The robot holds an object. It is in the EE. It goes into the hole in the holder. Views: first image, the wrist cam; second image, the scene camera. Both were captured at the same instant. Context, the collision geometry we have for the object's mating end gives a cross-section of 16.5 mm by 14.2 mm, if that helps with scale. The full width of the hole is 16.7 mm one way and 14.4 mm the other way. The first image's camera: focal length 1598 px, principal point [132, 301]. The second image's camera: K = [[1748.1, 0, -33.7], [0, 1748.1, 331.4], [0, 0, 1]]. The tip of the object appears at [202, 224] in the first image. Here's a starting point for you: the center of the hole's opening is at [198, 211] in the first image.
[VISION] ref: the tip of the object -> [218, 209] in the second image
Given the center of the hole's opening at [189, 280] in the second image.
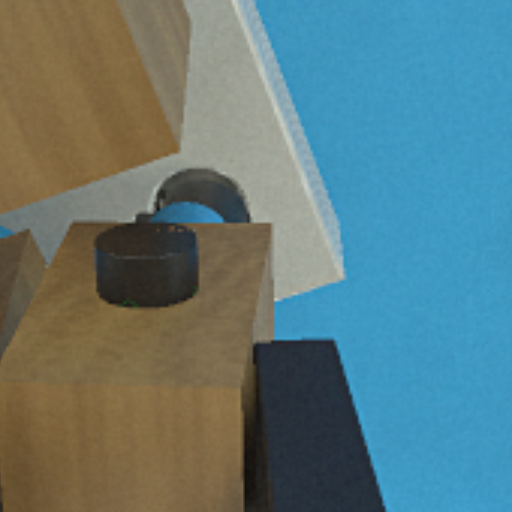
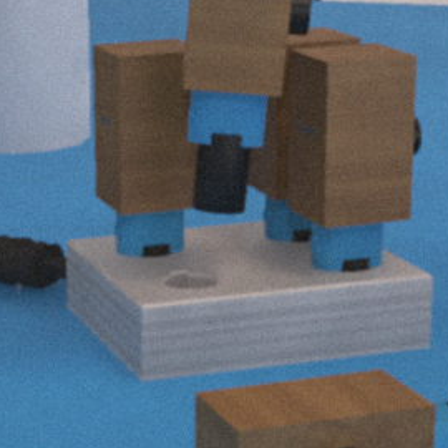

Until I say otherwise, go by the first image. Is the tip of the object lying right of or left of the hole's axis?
Right
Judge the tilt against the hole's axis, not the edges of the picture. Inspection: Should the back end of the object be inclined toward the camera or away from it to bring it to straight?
The back end should be inclined 5.0° away from the camera.
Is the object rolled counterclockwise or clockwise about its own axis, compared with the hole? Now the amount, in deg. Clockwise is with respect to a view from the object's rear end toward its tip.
Clockwise, 18.9°
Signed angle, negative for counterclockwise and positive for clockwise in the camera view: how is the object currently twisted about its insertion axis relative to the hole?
18.9°
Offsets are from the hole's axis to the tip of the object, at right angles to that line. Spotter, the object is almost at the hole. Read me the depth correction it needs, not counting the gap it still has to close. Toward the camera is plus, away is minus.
-7.7 mm
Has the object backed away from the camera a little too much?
No
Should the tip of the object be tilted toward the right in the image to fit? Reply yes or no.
no
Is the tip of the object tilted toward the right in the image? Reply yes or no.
yes
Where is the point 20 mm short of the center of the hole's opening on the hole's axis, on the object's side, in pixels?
[194, 271]
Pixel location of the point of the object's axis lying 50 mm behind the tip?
[156, 377]
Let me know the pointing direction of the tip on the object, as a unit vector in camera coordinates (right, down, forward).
[0.15, -0.40, 0.91]
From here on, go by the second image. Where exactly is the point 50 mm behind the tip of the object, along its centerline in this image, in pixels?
[236, 21]
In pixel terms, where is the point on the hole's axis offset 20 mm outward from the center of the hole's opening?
[189, 209]
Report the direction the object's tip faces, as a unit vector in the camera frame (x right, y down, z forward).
[-0.06, 0.97, 0.24]
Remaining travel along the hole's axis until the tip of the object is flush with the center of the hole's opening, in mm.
20.2 mm
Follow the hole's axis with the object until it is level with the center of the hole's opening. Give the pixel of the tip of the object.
[218, 281]
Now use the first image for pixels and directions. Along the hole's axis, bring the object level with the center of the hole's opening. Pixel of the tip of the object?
[205, 167]
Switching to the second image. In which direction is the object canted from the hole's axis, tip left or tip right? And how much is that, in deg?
Left, 5.2°
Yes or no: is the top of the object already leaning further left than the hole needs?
no
